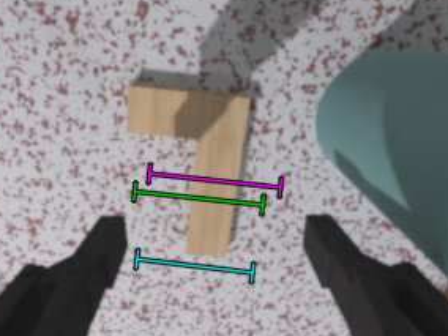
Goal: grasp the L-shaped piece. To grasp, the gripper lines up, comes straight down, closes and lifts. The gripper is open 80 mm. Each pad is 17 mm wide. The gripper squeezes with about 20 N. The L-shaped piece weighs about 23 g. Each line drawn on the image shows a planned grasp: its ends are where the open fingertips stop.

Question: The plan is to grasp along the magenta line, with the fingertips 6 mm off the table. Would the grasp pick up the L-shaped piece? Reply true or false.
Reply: true
